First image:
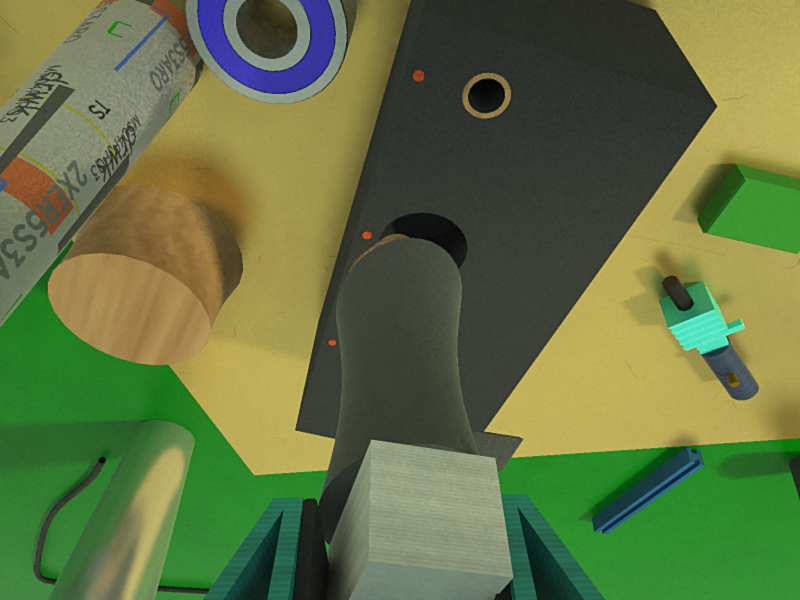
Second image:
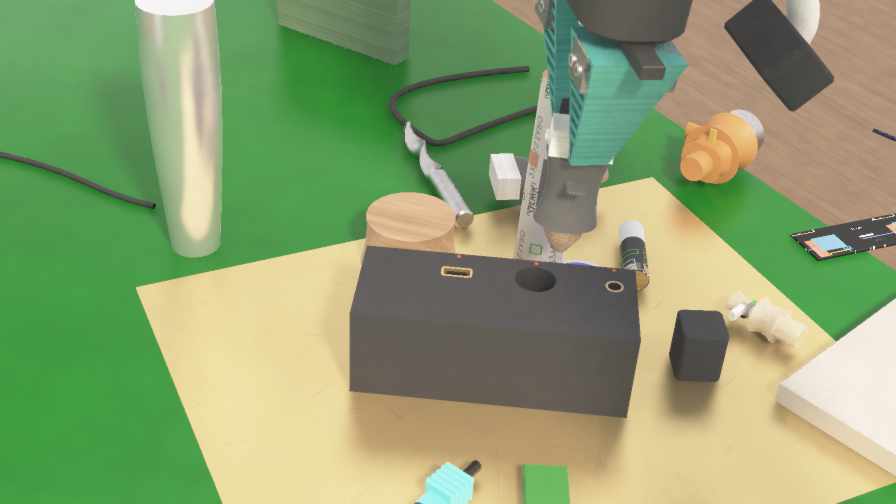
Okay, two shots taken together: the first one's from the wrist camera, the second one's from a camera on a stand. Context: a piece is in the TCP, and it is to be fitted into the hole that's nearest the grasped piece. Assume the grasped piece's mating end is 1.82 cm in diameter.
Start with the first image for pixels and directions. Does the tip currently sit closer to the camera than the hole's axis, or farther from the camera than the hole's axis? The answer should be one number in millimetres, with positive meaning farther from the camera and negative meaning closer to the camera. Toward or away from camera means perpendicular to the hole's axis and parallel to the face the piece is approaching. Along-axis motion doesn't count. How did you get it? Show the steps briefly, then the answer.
The first image: tip at (396, 249), hole at (422, 249)
The second image: tip at (558, 247), hole at (535, 279)
Let g be the gap along the axis, d the offset away from the first image's camera, and s the offset to the right in the first image
s ≈ -5.4 mm
In the first image it looks 0.3 mm out along the axis: 0.64 g + 0.77 d + 0.02 s = 0.3
In the second image it looks 16.4 mm out along the axis: 0.81 g - 0.16 d - 0.56 s = 16.4
Solving: g = 14.3 mm, d = -11.3 mm
Answer: -11.3
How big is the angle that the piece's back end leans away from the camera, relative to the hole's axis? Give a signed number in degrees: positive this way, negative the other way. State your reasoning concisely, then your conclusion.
Tip at (396, 249)
50 mm back along its center line: (400, 473)
If it were straight, that would be at (373, 482)
The difference has a component of 9.5 px closer to the camera
At about 3.7 px/mm, that's 9.5 / 3.7 = 2.6 mm
Its back end leans asin(2.6 / 50) = 3° that way, so its tip points farther from the camera
Answer: -3
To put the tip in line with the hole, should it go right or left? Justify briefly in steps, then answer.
Tip at (396, 249), hole at (422, 249)
Gap along the axis ≈ 14.3 mm
Pushed straight in, it lands at (401, 206)
Its miss has a component of 24.5 px left
Scale that way ≈ 4.58 px/mm
Offset = 24.5 / 4.58 = 5.3 mm
Answer: right
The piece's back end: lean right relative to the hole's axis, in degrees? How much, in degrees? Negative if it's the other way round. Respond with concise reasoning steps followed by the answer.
Tip at (396, 249)
50 mm back along its center line: (400, 473)
If it were straight, that would be at (373, 482)
The difference has a component of 26.8 px right
At about 7.34 px/mm, that's 26.8 / 7.34 = 3.7 mm
Its back end leans asin(3.7 / 50) = 4° that way, so its tip points left
Answer: 4
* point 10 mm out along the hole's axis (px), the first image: (420, 279)
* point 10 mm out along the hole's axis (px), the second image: (537, 262)
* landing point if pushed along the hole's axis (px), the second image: (555, 271)
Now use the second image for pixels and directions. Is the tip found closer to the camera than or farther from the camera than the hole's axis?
farther
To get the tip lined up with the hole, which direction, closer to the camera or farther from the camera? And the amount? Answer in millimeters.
8.3 mm closer
